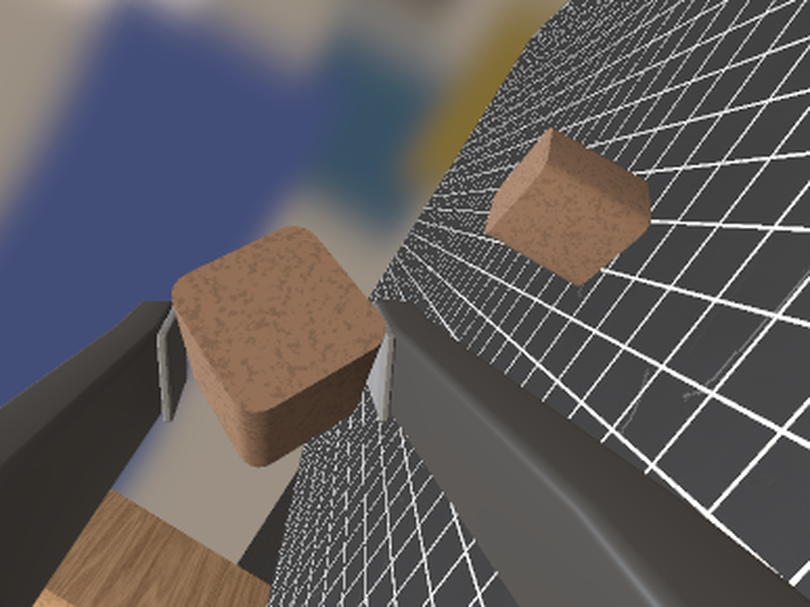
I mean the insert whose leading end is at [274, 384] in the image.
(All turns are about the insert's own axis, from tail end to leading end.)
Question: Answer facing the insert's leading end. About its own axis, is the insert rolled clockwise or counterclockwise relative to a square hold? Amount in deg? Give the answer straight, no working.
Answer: clockwise, 32°

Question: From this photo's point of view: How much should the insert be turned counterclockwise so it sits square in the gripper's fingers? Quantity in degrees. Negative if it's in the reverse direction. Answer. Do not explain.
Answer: -32

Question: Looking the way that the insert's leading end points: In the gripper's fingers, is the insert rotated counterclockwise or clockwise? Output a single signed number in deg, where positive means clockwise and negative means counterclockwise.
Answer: -32

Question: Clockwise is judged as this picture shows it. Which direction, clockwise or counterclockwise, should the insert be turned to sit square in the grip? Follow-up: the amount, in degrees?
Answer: clockwise, 32°
